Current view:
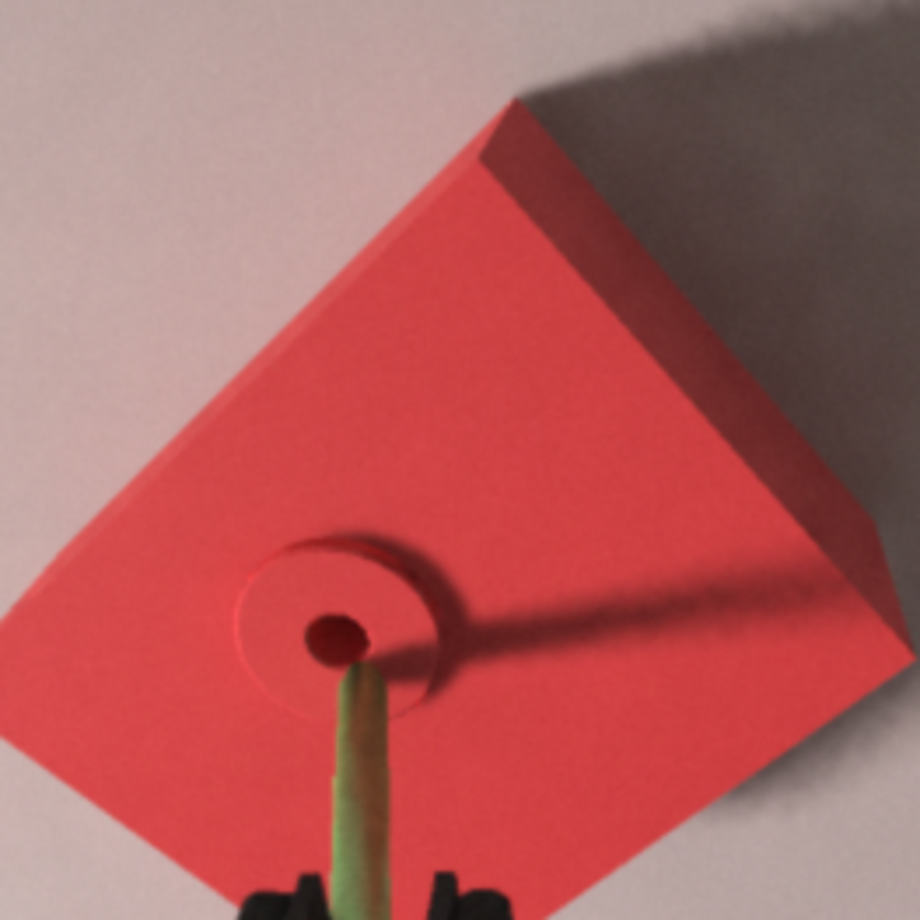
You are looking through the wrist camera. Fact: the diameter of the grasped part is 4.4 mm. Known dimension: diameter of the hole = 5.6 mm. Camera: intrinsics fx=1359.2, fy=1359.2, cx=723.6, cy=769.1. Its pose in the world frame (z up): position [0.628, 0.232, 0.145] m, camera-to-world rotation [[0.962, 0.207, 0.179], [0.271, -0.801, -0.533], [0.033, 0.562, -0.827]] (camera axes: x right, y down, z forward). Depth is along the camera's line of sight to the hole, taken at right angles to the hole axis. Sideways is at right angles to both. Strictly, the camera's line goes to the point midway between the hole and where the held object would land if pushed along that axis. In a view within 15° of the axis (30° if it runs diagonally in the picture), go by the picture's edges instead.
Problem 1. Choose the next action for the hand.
Swing the grasped part's rear end 10° to the left, pivoting on its tip. Shift the grasped part 3.1 mm to the left and 2.1 mm toward the viewer. Then slide it straight in.
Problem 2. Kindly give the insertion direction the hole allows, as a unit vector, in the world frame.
[0.00, 0.00, -1.00]
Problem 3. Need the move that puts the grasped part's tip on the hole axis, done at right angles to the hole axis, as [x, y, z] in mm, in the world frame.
[-2.6, 2.7, 0.0]
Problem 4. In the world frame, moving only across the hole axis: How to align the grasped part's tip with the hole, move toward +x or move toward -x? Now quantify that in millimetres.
-x, 2.6 mm
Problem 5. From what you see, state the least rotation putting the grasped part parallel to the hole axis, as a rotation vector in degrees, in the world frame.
[0, -10, 0]
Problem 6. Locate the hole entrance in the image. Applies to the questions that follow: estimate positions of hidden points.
(338, 642)
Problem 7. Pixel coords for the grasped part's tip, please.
(363, 675)
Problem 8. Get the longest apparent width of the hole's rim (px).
64 px
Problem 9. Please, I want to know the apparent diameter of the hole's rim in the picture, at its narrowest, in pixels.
52 px
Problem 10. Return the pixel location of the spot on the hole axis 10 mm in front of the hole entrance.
(315, 698)
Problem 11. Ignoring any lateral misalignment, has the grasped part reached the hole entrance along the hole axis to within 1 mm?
Yes
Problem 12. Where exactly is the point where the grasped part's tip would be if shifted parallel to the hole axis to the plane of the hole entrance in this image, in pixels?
(364, 672)
